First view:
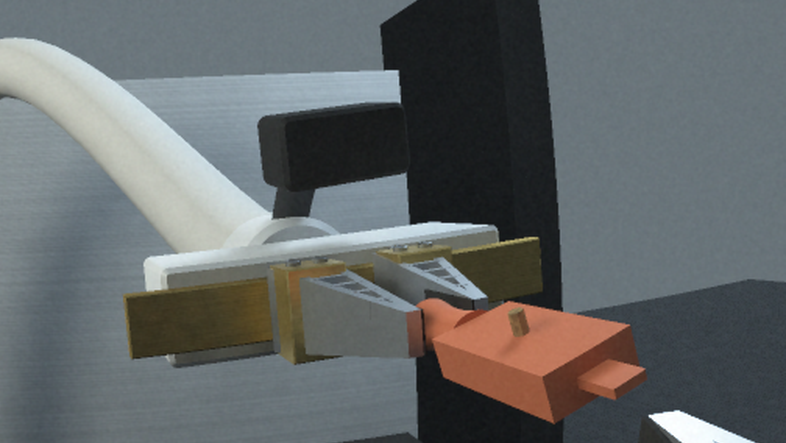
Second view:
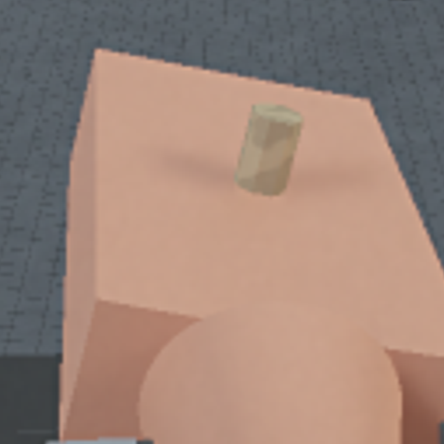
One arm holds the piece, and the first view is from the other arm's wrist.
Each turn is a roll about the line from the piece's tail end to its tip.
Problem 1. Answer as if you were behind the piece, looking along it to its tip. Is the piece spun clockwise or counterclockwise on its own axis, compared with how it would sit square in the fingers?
Clockwise

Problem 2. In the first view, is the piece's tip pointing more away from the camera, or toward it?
Toward

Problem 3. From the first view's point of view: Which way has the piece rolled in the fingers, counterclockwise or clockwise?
Counterclockwise

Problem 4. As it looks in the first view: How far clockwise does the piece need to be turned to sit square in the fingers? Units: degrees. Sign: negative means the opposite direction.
+14

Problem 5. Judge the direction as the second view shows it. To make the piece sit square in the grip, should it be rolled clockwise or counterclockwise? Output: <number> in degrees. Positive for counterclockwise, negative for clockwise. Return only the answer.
+14
